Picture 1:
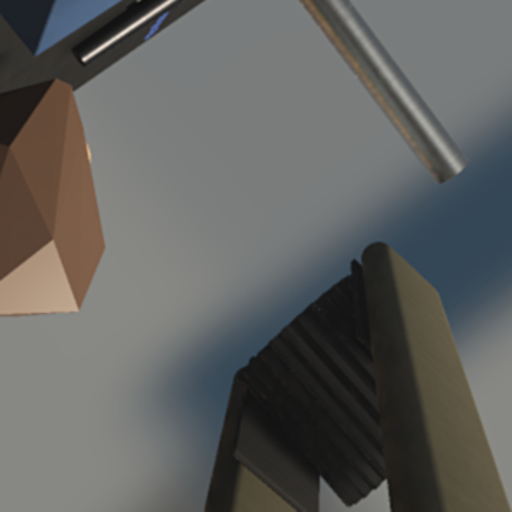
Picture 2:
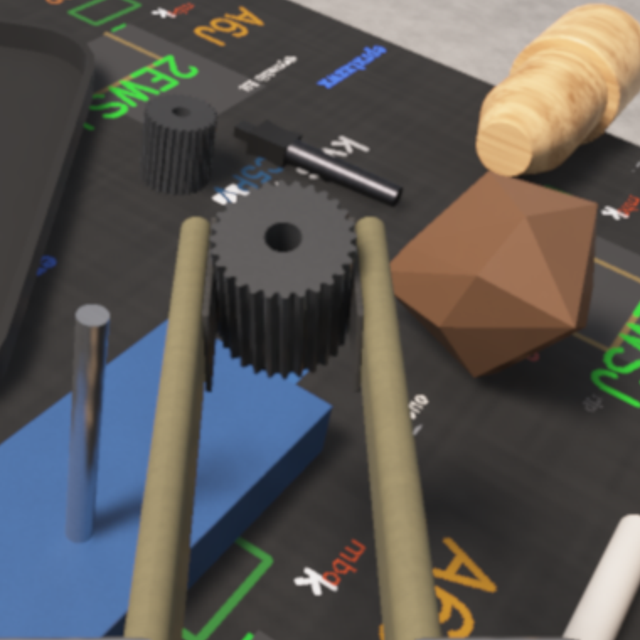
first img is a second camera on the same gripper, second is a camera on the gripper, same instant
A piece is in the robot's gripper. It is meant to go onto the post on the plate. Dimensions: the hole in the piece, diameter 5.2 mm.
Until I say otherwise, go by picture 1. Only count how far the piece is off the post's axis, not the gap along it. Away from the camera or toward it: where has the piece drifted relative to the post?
Away from it
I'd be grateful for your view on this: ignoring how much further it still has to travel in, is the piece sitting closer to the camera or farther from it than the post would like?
farther
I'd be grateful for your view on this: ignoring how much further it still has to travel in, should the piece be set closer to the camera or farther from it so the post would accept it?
closer
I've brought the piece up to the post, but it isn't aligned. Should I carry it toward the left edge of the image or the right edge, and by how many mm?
The right edge, 28.4 mm
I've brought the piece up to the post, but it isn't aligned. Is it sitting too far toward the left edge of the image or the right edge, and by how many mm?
The left edge, 28.4 mm
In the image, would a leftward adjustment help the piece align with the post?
No
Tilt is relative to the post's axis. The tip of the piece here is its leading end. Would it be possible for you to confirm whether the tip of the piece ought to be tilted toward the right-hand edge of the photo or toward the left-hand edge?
It ought to be tilted toward the right-hand edge.
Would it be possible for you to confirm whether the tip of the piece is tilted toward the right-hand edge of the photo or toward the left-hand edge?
It is tilted toward the left-hand edge.
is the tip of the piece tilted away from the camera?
yes
